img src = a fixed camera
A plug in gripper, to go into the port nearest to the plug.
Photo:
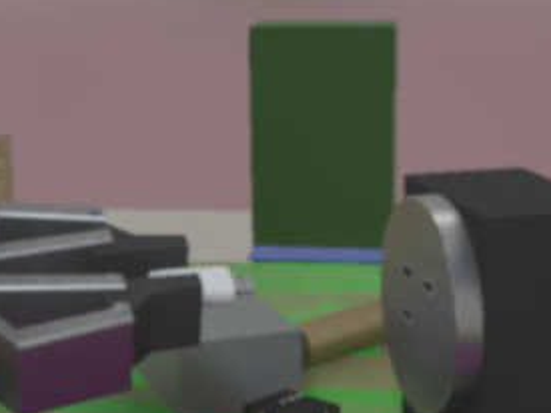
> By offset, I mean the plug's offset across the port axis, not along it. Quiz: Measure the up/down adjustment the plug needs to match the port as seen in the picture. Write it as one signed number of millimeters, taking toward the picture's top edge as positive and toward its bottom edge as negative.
-5.3 mm
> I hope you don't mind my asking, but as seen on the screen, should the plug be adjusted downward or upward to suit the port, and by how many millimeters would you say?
Downward, 5.3 mm
